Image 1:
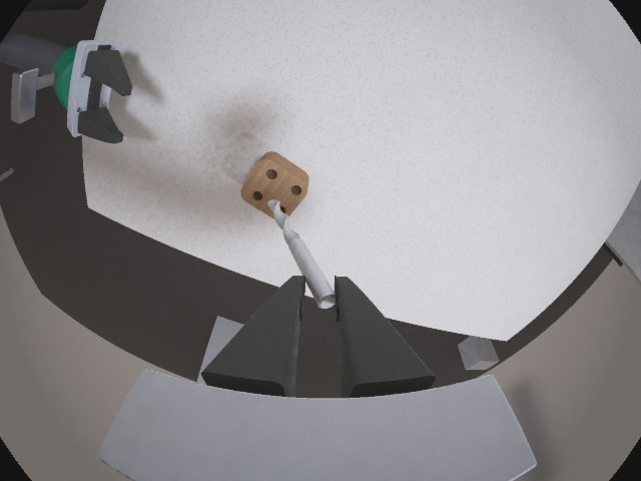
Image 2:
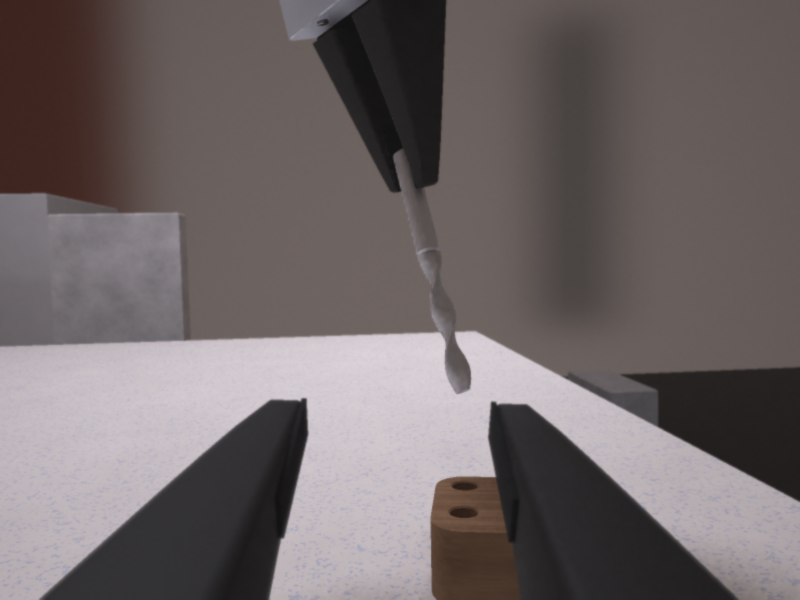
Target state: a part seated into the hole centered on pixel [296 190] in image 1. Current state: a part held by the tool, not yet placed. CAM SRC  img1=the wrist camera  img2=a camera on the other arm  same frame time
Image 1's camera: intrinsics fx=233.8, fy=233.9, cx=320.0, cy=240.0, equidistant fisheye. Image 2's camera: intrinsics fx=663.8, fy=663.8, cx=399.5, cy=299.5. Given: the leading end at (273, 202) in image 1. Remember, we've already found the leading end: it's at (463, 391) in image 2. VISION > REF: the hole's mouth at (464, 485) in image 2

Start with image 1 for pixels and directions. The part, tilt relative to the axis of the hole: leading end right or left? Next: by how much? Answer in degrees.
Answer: Left, 22 degrees

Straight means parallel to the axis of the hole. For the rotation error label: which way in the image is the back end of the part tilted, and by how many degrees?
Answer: Right, 22°

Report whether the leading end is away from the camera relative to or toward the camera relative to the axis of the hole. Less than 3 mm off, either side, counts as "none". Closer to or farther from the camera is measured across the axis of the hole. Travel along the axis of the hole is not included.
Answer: Toward

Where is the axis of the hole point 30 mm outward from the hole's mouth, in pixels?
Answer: (292, 204)

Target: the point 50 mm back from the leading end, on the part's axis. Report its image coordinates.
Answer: (291, 235)

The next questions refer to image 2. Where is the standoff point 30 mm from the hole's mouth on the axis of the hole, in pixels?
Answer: (463, 416)

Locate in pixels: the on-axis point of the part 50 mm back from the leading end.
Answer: (434, 274)

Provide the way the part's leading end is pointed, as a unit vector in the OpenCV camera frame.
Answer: [0.22, 0.93, -0.28]

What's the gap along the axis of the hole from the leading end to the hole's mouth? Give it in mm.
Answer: 44.1 mm

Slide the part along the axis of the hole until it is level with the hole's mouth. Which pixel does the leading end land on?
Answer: (464, 500)

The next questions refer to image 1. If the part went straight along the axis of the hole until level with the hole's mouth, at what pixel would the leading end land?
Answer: (281, 181)

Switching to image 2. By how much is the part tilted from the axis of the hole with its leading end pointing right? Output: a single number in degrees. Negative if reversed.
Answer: 13

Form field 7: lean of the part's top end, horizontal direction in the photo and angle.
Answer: Left, 13°
